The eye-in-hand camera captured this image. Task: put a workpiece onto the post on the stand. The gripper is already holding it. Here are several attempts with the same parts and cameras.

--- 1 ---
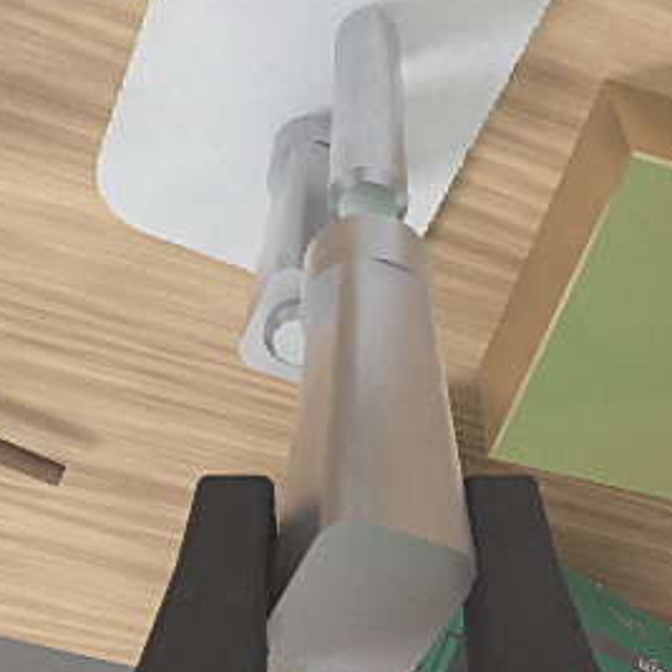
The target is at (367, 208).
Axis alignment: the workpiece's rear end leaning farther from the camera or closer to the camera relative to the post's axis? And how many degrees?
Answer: 0 degrees
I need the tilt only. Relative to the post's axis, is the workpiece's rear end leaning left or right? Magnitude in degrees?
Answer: 0 degrees
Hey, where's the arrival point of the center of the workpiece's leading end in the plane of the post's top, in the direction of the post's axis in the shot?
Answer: (367, 208)

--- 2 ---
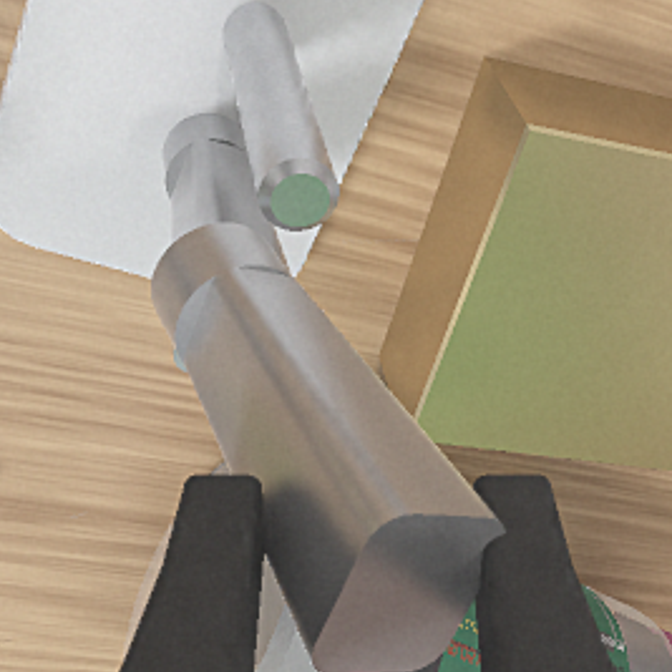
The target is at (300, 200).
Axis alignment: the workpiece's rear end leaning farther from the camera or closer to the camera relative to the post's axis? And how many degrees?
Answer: Farther, 2 degrees
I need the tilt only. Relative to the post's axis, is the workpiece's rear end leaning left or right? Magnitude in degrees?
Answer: Right, 13 degrees
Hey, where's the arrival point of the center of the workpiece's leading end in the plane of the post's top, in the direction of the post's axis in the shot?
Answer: (204, 212)

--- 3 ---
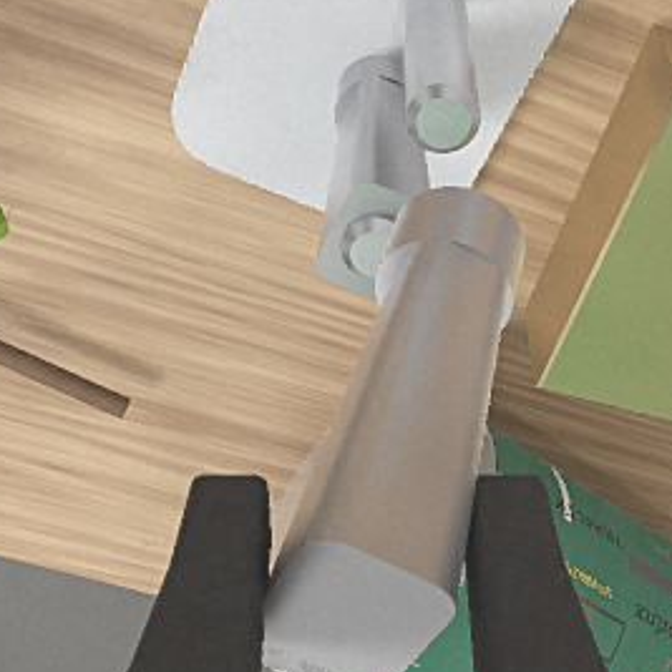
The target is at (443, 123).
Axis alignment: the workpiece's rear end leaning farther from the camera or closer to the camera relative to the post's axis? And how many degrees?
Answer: Farther, 5 degrees
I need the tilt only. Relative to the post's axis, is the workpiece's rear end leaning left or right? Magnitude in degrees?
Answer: Left, 13 degrees
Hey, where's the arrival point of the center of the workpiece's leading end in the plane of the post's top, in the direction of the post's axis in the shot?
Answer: (447, 111)

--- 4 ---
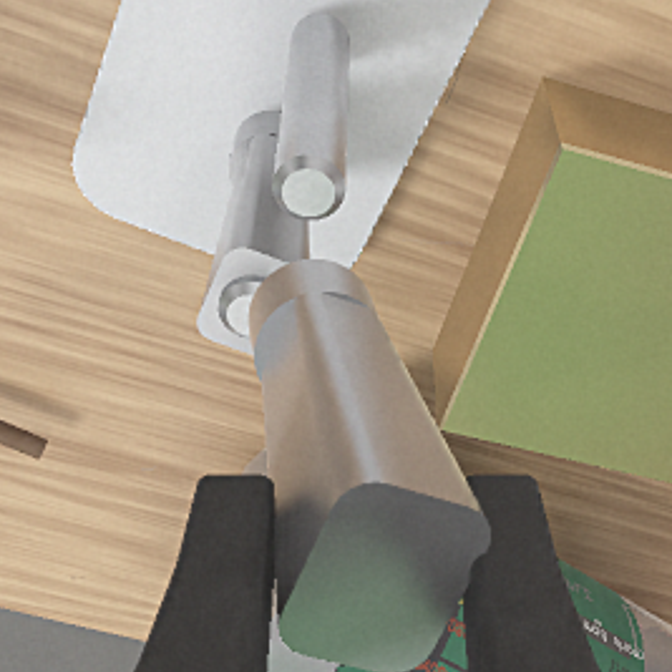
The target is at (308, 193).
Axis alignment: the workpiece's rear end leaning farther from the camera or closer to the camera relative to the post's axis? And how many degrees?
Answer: Closer, 10 degrees
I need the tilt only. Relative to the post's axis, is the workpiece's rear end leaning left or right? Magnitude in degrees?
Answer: Right, 8 degrees
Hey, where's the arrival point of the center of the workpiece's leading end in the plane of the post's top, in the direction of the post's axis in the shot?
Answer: (319, 189)

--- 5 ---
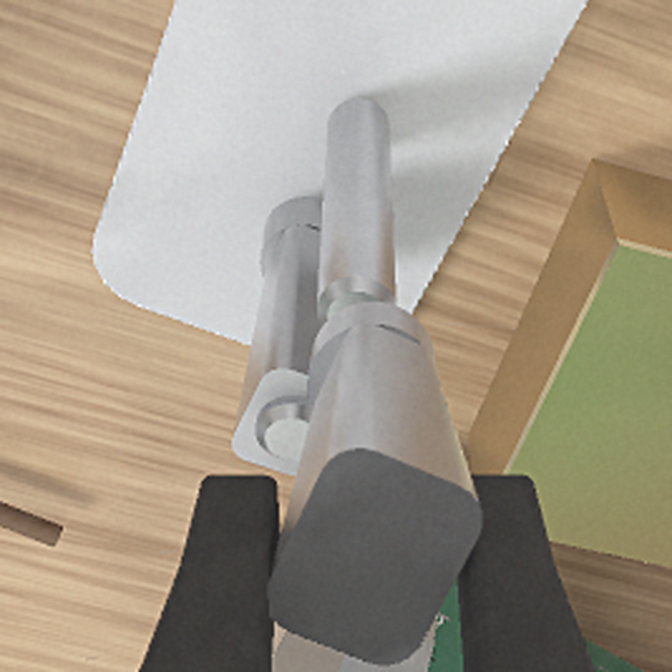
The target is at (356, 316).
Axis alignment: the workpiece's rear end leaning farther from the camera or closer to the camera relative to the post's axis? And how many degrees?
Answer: Closer, 18 degrees
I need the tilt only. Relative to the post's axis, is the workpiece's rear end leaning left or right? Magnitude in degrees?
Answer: 0 degrees
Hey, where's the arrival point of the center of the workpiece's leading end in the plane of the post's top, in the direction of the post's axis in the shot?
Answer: (372, 313)

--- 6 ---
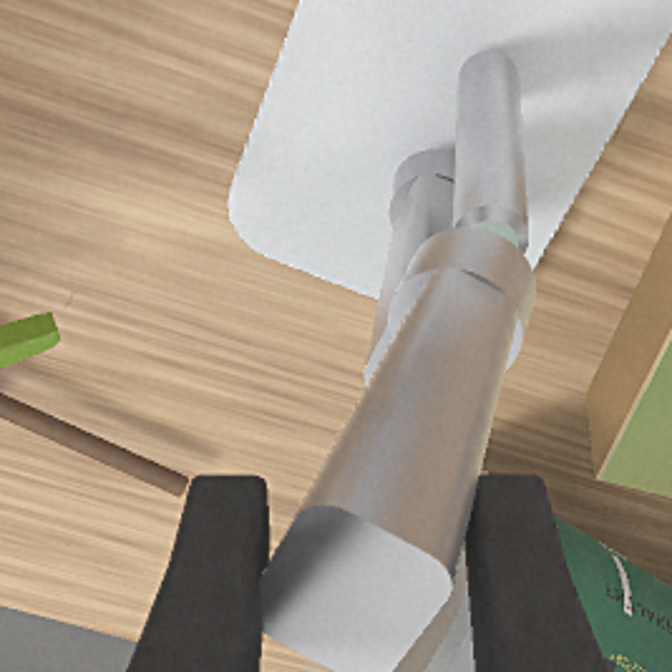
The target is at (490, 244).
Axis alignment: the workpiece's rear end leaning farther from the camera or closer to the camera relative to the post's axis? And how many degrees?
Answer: Closer, 2 degrees
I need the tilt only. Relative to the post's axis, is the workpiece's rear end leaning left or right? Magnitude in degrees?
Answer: Left, 11 degrees
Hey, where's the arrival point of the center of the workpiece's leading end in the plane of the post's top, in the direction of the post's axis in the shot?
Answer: (473, 196)

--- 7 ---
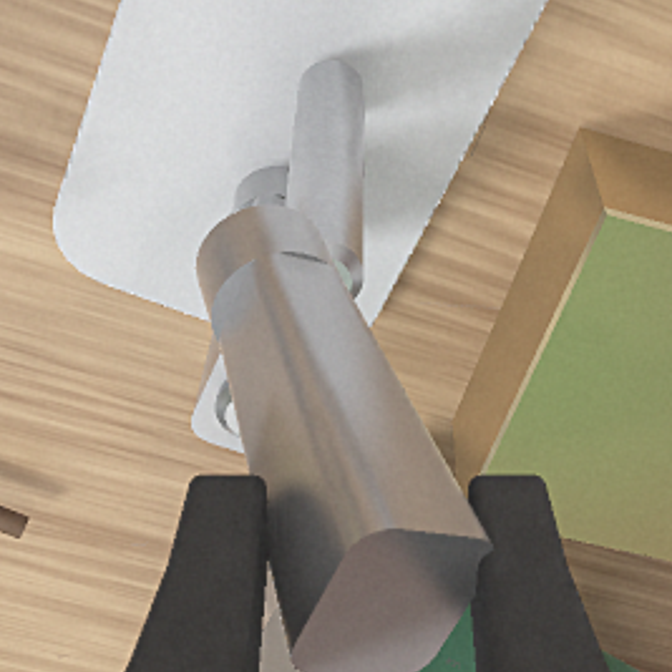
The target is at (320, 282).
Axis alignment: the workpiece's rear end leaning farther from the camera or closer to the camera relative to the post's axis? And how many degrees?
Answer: Farther, 1 degree
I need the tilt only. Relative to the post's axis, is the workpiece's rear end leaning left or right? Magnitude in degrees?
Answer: Right, 16 degrees
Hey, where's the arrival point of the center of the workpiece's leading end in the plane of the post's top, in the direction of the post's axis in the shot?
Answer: (262, 244)

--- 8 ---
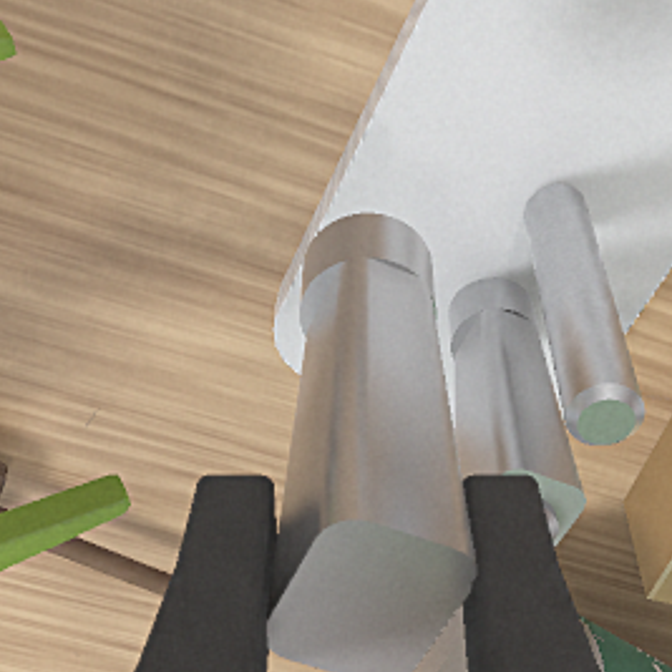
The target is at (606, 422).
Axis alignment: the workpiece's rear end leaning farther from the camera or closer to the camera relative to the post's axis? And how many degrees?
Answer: 0 degrees
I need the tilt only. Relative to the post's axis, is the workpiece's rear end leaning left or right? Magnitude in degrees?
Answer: 0 degrees
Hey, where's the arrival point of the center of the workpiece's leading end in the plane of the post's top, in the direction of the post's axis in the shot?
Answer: (367, 267)
